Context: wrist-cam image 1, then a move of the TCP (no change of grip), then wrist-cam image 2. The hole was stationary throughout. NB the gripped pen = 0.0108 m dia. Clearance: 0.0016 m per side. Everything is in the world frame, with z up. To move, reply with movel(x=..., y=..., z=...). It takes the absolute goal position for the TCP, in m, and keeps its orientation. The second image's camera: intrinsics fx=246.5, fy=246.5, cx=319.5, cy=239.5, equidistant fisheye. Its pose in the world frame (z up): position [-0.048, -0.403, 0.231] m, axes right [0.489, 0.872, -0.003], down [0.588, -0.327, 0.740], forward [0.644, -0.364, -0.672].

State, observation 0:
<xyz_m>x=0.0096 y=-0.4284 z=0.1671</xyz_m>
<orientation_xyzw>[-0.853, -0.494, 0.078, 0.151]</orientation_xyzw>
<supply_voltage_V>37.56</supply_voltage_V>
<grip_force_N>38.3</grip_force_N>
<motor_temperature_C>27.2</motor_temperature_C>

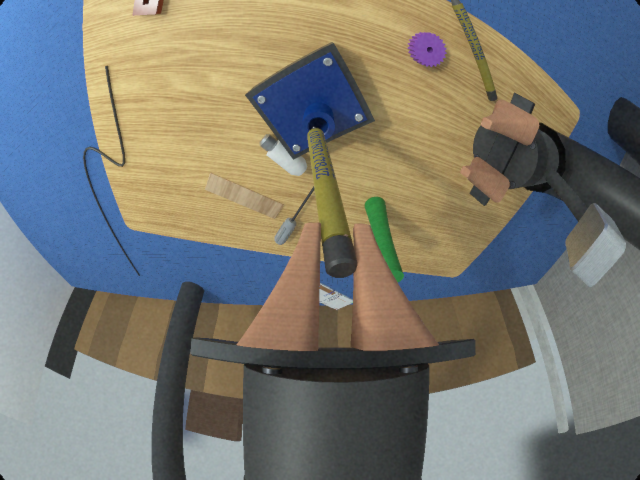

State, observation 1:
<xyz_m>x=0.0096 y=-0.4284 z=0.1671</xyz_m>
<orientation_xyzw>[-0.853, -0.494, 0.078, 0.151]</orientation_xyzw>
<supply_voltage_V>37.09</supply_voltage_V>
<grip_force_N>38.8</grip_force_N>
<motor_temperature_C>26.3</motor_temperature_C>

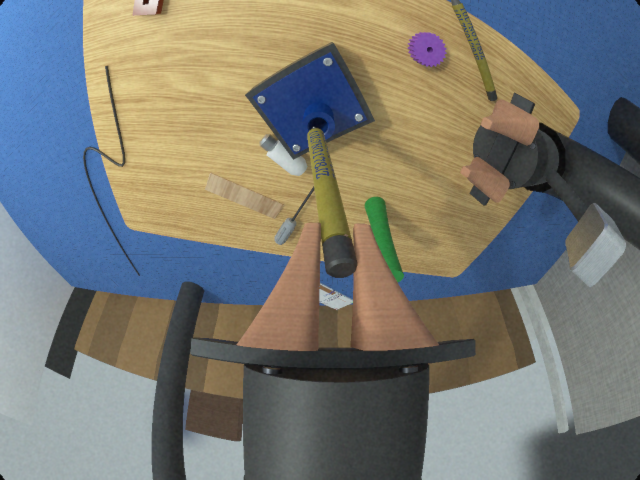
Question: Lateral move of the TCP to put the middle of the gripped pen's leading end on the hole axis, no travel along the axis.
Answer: movel(x=0.0134, y=-0.4272, z=0.1671)

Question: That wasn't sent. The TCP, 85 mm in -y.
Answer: movel(x=0.0096, y=-0.5134, z=0.1671)
